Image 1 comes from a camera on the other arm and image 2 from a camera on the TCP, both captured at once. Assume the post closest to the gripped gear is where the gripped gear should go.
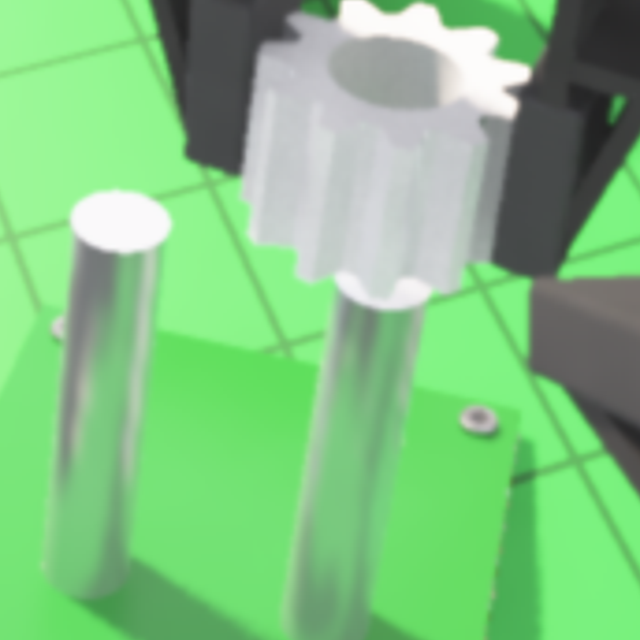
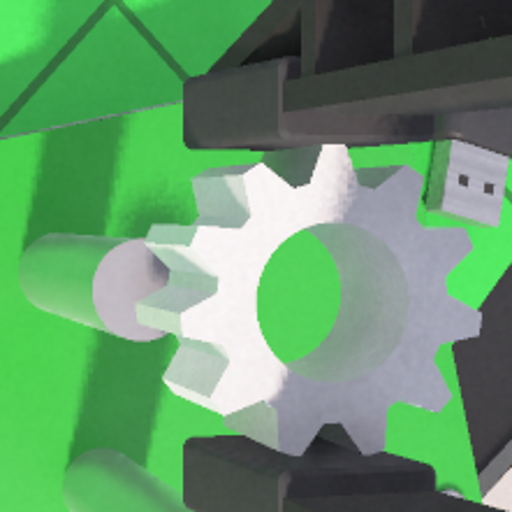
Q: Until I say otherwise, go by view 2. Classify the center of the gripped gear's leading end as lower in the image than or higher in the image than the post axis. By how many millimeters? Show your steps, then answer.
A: Leading end at x=272, y=293, post at x=142, y=290
Gap along the axis ≈ 14.5 mm
Pushed straight on, it lands at x=231, y=286
Its miss has a component of 2.8 px up in the image
Scale that way ≈ 9.48 px/mm
Offset = 2.8 / 9.48 = 0.3 mm
So: 0.3 mm higher
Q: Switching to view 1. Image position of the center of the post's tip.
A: x=383, y=277
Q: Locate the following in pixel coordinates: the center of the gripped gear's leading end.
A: x=372, y=216
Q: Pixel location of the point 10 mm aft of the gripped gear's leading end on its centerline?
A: x=385, y=136
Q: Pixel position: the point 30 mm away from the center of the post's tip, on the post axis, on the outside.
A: x=423, y=46
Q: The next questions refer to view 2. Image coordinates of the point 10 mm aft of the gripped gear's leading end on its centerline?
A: x=304, y=298
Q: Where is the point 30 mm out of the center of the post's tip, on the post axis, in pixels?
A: x=218, y=305
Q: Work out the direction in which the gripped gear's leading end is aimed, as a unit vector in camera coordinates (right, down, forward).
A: [-0.15, 0.00, 0.99]
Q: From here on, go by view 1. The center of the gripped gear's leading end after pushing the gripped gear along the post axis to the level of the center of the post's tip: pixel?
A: x=353, y=327
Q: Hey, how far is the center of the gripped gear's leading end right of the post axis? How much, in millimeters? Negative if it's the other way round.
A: -2.3
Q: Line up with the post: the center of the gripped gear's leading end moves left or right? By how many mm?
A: 2.3 mm right
